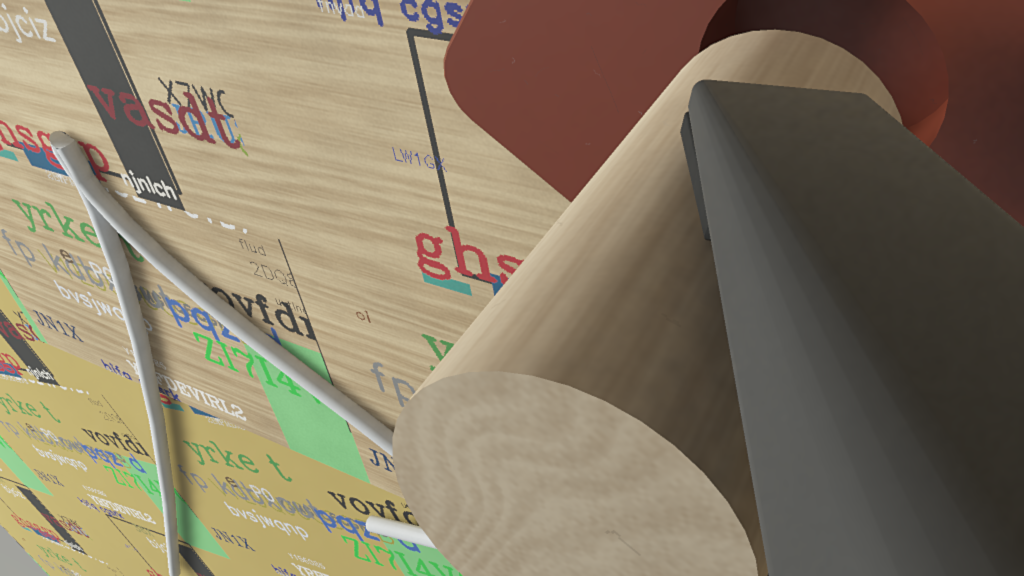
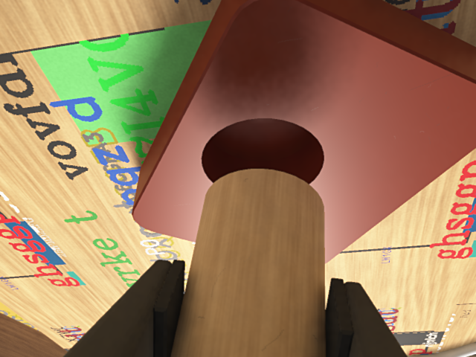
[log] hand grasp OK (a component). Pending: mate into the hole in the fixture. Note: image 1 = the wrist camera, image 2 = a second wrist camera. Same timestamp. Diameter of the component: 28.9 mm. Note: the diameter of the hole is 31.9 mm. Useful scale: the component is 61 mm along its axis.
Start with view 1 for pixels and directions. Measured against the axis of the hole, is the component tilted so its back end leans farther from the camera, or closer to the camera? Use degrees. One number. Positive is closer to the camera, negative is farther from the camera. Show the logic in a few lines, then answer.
If it were straight, the component would be seen about 36° from end-on
It's seen about 30° from end-on
Its back end leans 36 - 30 = 6° closer to the camera, so its tip points farther from the camera
Final answer: 6
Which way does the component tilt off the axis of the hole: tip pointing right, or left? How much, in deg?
2° left
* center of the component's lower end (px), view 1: (774, 148)
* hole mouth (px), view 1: (814, 87)
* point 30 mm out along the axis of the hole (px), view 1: (729, 219)
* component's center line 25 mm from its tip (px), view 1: (711, 261)
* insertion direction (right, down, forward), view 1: [0.50, -0.61, 0.61]
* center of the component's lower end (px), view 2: (263, 210)
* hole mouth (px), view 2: (262, 162)
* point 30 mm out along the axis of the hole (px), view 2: (264, 265)
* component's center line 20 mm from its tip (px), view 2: (255, 283)
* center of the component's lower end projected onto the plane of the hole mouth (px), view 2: (262, 162)
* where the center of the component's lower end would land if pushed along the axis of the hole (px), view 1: (813, 87)
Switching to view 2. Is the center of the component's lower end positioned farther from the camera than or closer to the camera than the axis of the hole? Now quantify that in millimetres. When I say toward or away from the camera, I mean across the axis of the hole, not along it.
0.1 mm farther
